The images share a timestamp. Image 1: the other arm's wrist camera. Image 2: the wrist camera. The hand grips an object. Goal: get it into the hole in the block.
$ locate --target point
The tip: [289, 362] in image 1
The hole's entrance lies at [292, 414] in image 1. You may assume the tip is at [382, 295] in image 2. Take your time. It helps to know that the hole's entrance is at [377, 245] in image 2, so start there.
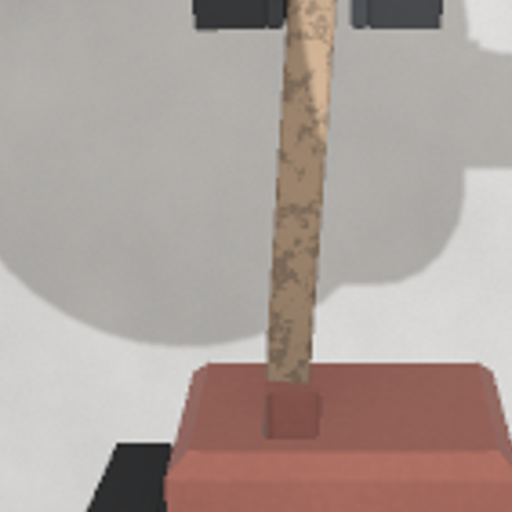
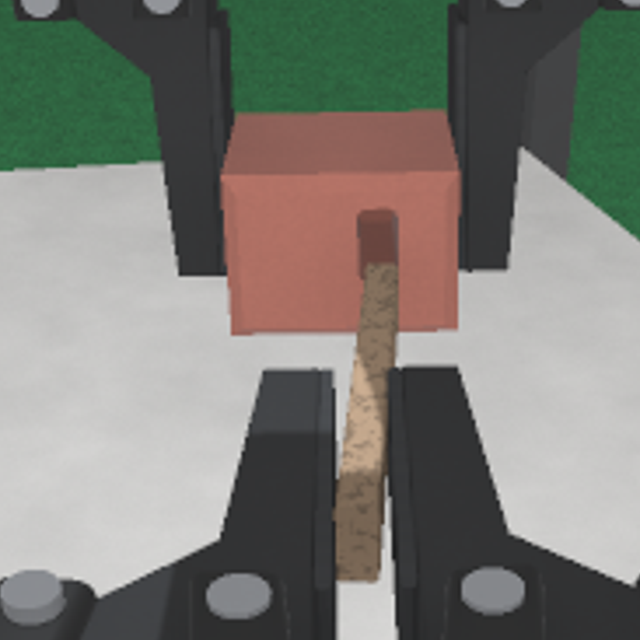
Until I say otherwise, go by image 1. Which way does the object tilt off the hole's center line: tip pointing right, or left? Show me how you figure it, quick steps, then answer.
Tip at [289, 362]
30 mm back along its center line: [311, 29]
If it were straight, that would be at [285, 28]
The difference has a component of 26.2 px right
At about 12.0 px/mm, that's 26.2 / 12.0 = 2.2 mm
Its tail end leans asin(2.2 / 30) = 4° that way, so its tip points left
Answer: left

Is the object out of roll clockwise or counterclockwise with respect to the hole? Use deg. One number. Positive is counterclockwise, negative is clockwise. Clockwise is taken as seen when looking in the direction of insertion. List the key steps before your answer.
Across its tip, its midline runs from [267, 361] to [310, 364]
Matched to the hole, that would run from [267, 361] to [310, 364]
So it's rolled about 0°
Answer: 0

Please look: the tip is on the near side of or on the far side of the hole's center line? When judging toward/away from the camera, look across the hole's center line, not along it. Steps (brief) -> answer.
Image 1: tip at [289, 362], hole at [292, 414]
Image 2: tip at [382, 295], hole at [377, 245]
Let g be the gap along the axis, d the offset away from image 1's camera, and s the offset to the right in image 1
s ≈ -0.2 mm
In image 1 it looks 4.7 mm out along the axis: 0.9 g + 0.43 d = 4.7
In image 2 it looks 6.2 mm out along the axis: 0.42 g + 0.91 d + 0.01 s = 6.2
Solving: g = 2.5 mm, d = 5.7 mm
Answer: far side
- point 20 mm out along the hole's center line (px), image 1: [288, 191]
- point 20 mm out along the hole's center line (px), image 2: [382, 323]
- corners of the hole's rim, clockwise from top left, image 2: [357, 209], [397, 208], [398, 280], [358, 281]
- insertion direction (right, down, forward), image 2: [-0.03, -0.33, 0.94]
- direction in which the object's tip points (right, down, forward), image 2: [0.05, -0.34, 0.94]
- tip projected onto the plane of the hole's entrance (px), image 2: [381, 286]
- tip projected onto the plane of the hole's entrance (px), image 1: [289, 387]
